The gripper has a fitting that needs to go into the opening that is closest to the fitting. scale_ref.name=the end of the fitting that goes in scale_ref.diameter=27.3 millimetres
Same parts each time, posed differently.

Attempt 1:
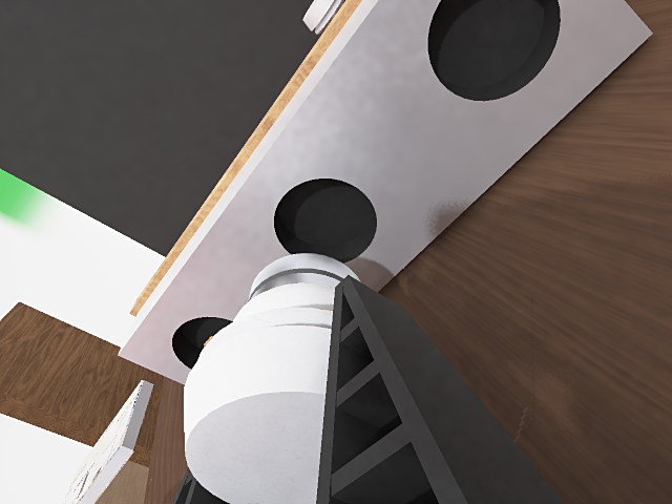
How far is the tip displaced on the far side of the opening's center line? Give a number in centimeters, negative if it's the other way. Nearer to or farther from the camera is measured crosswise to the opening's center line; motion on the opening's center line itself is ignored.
0.53
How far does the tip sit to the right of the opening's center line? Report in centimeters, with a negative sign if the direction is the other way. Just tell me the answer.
-0.34
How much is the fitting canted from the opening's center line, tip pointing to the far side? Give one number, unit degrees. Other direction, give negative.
0.0
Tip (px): (308, 297)
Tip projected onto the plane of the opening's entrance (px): (312, 240)
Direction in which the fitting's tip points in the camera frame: [0.00, -0.58, 0.81]
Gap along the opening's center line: 2.41 cm

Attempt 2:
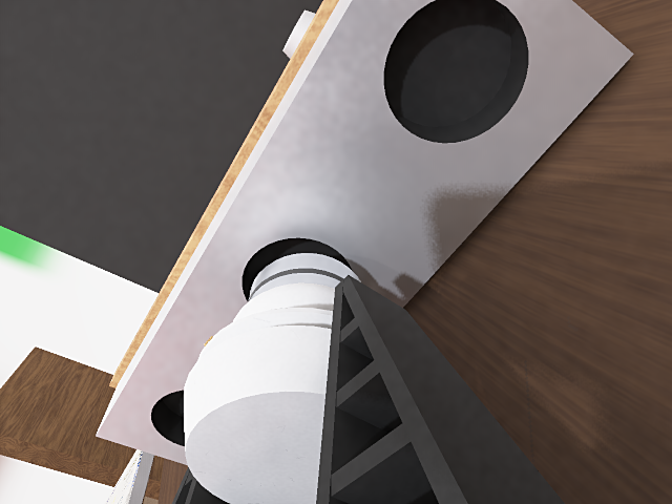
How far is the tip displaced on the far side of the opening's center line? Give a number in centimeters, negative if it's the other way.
-0.13
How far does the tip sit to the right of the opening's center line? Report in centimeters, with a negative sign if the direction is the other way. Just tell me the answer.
0.25
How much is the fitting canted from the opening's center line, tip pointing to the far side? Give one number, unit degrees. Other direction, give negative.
-2.1
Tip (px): (308, 297)
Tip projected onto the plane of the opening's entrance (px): (308, 281)
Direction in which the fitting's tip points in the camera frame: [0.00, -0.58, 0.81]
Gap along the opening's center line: 0.60 cm

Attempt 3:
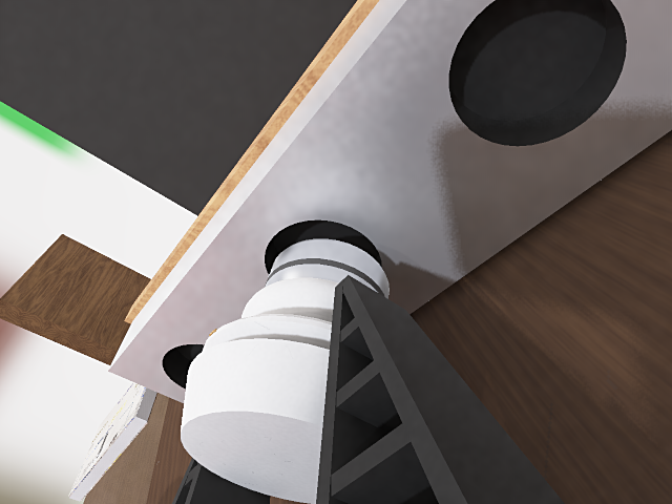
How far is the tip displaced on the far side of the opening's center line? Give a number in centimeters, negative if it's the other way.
-0.07
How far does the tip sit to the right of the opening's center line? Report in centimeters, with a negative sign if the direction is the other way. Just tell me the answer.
0.23
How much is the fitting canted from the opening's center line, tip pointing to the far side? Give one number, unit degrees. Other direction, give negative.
-4.2
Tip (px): (330, 279)
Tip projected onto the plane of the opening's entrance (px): (332, 265)
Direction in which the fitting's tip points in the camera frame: [0.18, -0.71, 0.69]
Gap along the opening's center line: 0.47 cm

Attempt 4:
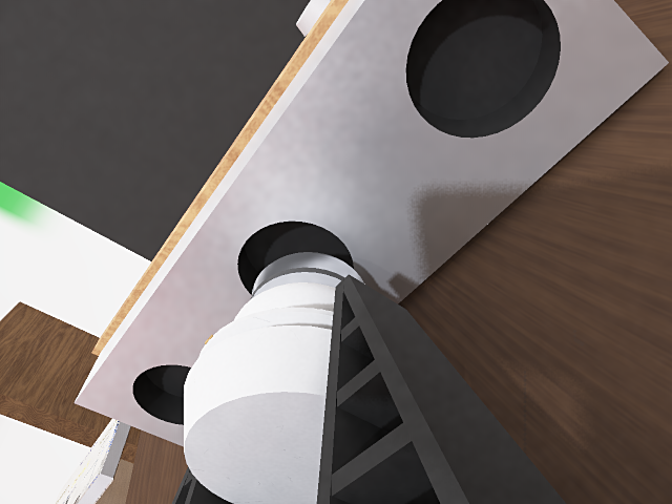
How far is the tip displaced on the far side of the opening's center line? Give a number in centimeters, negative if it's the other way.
0.32
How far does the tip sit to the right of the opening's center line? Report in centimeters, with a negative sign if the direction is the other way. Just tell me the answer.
0.41
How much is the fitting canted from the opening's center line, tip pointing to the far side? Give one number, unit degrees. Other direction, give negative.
-0.3
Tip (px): (310, 296)
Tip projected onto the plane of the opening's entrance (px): (311, 282)
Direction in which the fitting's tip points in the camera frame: [0.02, -0.59, 0.81]
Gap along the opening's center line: 0.52 cm

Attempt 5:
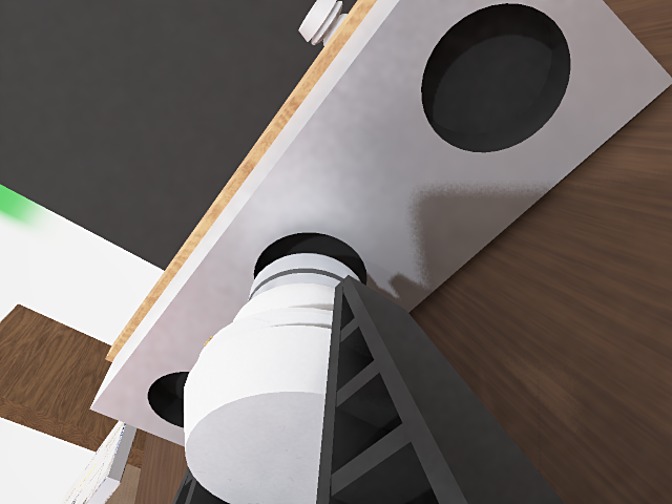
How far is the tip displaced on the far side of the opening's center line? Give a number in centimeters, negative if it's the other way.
0.03
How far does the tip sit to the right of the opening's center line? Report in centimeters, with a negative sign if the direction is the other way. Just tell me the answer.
-0.02
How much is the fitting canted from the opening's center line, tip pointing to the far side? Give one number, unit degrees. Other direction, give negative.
0.0
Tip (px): (308, 297)
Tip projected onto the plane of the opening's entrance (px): (309, 280)
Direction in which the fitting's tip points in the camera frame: [0.00, -0.58, 0.81]
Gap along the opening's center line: 0.63 cm
